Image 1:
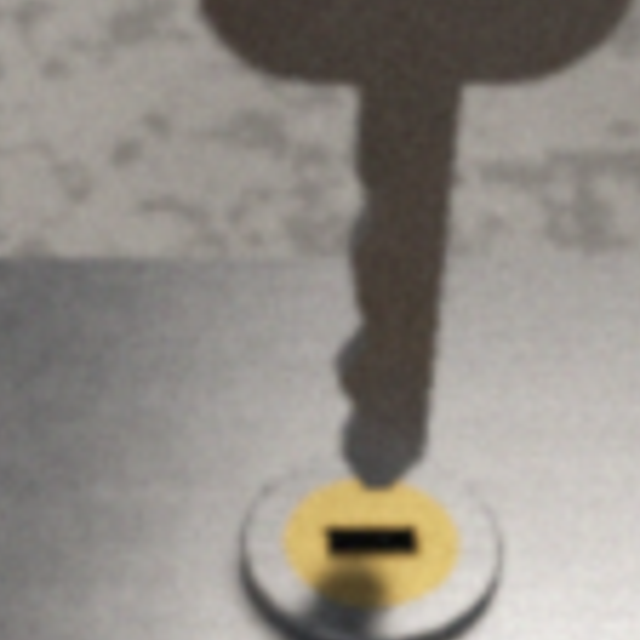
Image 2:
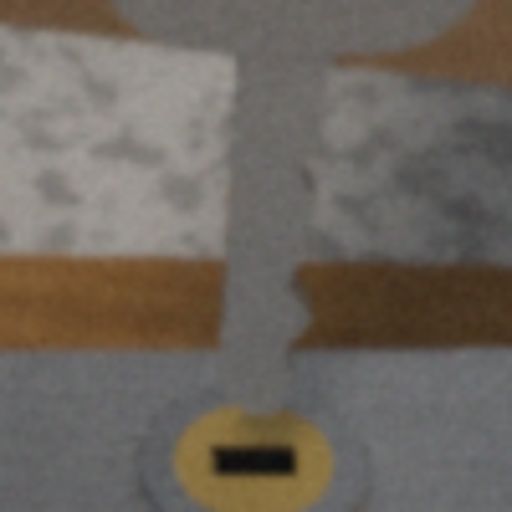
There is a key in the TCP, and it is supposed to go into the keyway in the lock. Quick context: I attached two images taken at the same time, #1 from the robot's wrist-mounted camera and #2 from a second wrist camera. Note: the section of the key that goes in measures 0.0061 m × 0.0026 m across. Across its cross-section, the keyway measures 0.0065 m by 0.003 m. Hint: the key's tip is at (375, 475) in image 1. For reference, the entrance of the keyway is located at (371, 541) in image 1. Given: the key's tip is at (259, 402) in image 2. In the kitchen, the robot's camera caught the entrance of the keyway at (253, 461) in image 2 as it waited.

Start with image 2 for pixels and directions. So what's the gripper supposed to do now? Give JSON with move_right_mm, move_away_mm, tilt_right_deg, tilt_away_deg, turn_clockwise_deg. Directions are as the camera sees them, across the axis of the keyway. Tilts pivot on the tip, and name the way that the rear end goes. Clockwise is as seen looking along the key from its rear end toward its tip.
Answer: {"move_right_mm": -0.1, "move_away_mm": 0.0, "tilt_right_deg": 0, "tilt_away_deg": 0, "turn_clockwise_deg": 0}
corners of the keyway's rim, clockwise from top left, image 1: (323, 525), (417, 525), (420, 557), (325, 558)
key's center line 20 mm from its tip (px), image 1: (393, 239)
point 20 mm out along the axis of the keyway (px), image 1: (389, 320)
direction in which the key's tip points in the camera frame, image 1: [-0.02, 0.63, 0.78]
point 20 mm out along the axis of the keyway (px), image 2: (269, 262)
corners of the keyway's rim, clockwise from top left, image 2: (210, 447), (295, 446), (297, 475), (212, 476)
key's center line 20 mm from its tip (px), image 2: (276, 190)
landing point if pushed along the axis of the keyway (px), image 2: (255, 461)
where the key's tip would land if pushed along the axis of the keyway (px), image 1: (370, 541)
